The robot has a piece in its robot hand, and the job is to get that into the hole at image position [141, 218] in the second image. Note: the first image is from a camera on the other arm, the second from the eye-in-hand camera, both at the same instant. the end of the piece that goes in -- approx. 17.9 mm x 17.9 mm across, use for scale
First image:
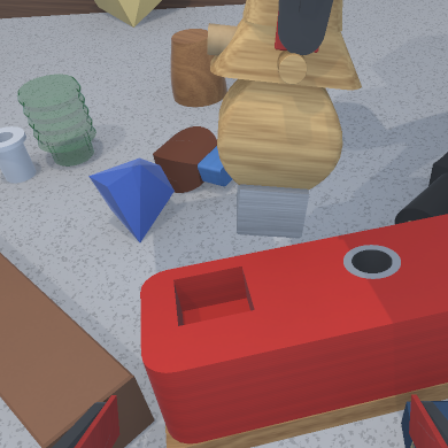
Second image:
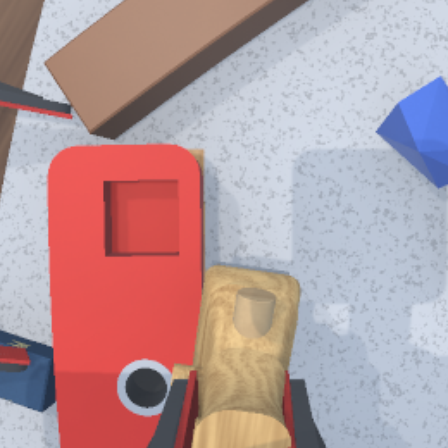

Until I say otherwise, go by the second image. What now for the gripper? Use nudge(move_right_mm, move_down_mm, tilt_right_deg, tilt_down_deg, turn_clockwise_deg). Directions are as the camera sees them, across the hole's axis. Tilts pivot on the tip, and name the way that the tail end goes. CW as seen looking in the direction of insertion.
nudge(-24.7, -19.4, 3, -11, -9)
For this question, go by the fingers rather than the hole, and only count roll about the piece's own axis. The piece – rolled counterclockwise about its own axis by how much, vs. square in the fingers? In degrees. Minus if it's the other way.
-9
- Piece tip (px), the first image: (267, 219)
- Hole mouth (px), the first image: (212, 294)
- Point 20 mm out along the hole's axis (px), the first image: (197, 226)
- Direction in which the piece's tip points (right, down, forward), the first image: [-0.12, 0.78, 0.62]
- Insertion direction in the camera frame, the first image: [0.08, 0.79, 0.61]
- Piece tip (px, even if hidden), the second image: (245, 300)
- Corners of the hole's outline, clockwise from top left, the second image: (103, 180), (178, 179), (179, 255), (104, 256)
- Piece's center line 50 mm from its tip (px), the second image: (239, 403)
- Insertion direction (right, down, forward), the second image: [-0.05, -0.03, 1.00]
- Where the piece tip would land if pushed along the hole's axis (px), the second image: (244, 298)
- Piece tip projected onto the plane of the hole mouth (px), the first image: (268, 228)
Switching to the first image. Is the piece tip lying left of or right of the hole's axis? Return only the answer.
Right
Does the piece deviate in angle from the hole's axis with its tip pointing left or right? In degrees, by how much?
Left, 11 degrees
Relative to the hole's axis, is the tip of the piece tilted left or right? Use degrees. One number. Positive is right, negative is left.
-11
